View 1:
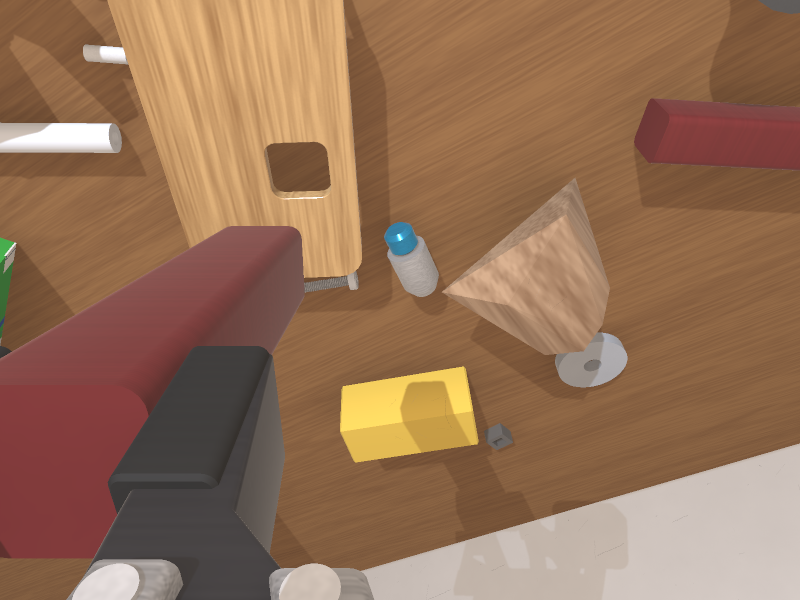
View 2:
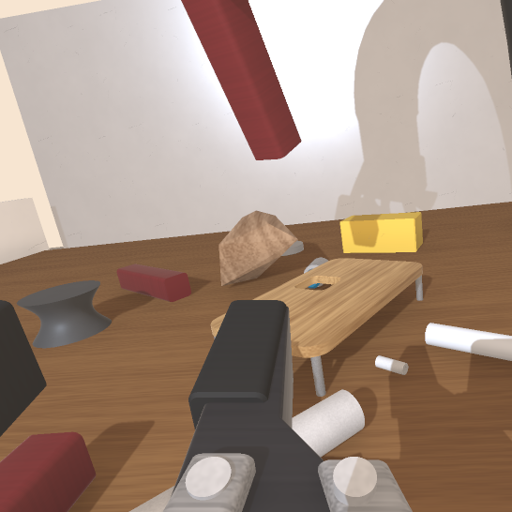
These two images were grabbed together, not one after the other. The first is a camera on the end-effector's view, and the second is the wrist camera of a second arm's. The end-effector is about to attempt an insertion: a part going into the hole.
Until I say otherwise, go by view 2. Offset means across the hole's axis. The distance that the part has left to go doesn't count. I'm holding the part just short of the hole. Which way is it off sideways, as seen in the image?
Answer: Left.
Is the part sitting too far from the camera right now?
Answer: No
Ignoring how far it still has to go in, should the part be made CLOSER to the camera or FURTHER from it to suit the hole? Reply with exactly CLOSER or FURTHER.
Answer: FURTHER
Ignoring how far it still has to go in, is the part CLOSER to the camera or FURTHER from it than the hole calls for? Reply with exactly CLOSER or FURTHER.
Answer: CLOSER
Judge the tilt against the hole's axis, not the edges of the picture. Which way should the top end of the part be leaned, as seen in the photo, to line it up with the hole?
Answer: Right
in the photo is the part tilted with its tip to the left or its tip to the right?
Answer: right
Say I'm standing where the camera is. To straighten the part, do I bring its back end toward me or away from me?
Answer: Away
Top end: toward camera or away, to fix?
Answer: away
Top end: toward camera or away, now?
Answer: toward
